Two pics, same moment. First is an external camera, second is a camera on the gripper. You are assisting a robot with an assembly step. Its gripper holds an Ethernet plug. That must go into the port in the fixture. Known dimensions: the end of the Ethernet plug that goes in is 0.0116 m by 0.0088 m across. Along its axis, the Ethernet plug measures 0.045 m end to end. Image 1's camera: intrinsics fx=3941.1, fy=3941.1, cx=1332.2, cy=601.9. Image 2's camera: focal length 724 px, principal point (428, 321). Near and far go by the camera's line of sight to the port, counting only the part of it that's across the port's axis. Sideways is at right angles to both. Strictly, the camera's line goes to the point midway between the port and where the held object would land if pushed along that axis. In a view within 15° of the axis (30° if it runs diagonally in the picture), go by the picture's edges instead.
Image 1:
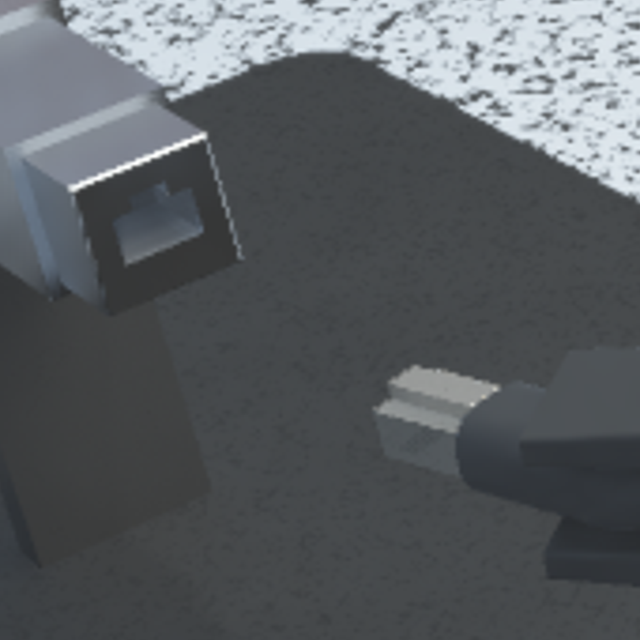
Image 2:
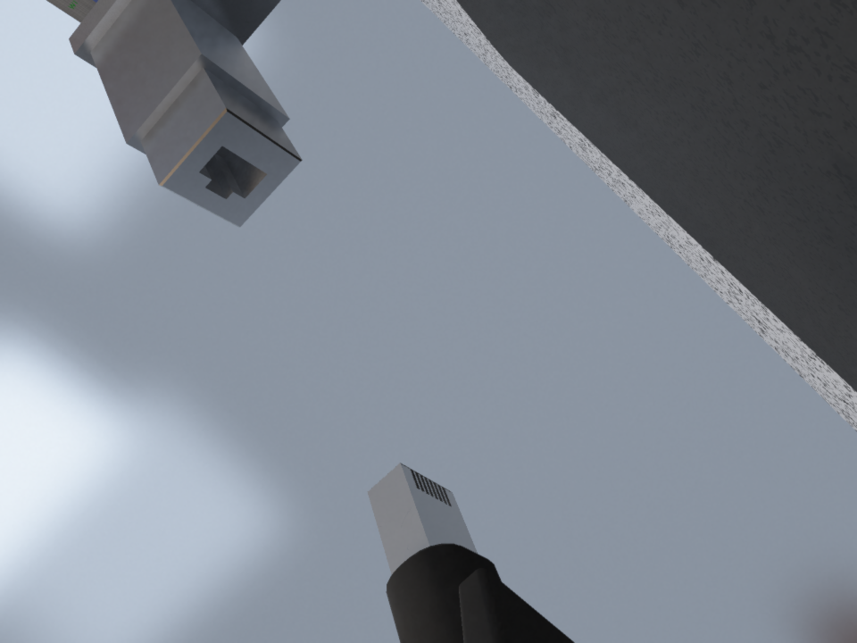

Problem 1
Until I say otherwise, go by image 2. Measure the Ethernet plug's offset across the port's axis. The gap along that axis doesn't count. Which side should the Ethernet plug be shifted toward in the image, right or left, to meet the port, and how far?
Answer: Left, 1.3 mm

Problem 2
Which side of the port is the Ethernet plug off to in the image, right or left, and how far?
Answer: Right, 1.3 mm

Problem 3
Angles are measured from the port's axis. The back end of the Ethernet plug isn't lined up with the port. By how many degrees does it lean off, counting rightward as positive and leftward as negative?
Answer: -7°

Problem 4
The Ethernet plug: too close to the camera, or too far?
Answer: Too far

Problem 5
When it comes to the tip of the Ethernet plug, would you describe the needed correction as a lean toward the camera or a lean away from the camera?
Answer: Toward

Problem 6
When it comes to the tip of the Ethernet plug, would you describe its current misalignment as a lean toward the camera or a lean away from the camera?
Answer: Away

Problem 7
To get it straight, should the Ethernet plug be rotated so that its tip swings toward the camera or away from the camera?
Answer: Toward the camera
